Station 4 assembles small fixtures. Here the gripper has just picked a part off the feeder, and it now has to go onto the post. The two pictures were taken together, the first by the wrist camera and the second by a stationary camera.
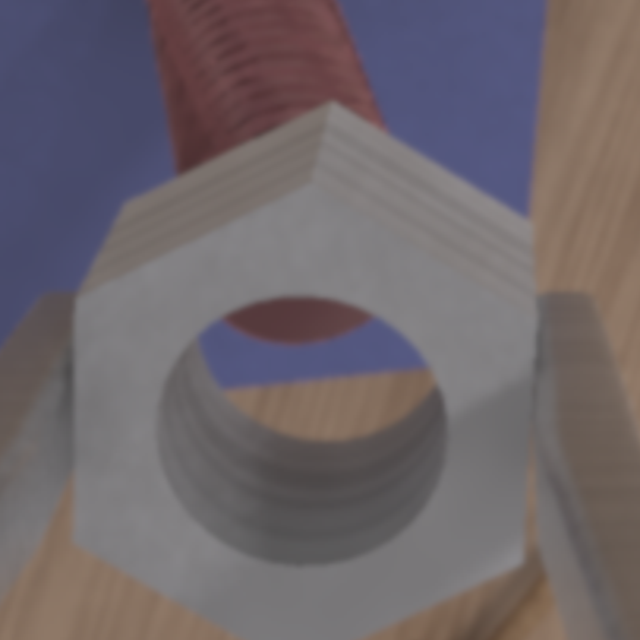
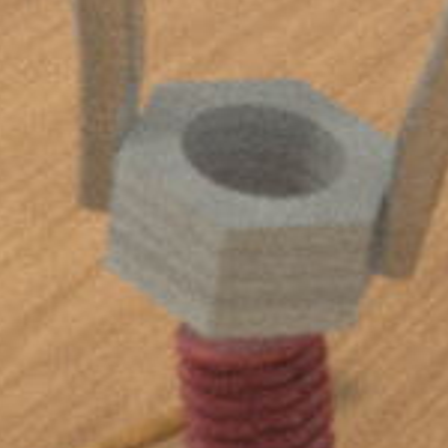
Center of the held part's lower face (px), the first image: (325, 321)
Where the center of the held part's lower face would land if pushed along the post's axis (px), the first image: (308, 260)
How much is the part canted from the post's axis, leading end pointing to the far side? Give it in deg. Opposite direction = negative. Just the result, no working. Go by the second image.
13
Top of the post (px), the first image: (310, 251)
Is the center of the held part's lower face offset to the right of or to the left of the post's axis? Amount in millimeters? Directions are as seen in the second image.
0.4 mm right
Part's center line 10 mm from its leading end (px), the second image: (256, 196)
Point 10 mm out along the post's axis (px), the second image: (241, 252)
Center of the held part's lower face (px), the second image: (245, 260)
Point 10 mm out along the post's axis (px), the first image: (330, 323)
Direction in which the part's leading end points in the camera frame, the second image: [-0.23, 0.79, 0.57]
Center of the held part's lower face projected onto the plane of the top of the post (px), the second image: (251, 321)
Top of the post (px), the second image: (248, 324)
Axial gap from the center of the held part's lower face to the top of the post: 8.6 mm
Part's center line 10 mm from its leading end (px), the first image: (312, 383)
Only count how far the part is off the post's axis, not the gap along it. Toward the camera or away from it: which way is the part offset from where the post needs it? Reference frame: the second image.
Away
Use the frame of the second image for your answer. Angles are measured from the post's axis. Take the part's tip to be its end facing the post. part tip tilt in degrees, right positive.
-12
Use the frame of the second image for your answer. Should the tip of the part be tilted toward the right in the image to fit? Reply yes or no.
yes
